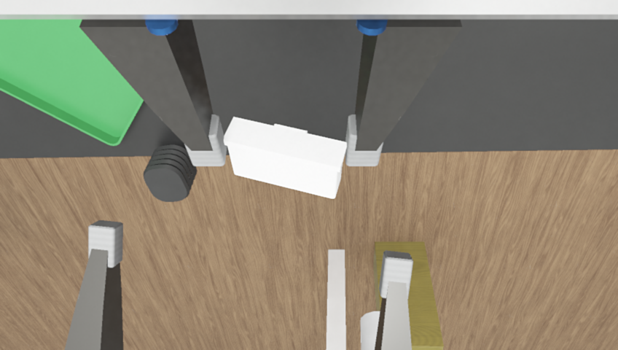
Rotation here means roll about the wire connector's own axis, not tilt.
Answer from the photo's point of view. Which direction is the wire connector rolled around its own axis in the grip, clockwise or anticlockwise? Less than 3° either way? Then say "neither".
Clockwise
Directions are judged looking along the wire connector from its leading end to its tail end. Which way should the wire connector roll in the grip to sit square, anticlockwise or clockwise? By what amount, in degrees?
16° clockwise
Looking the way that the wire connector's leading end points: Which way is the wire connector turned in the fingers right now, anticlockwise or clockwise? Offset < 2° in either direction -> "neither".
Clockwise
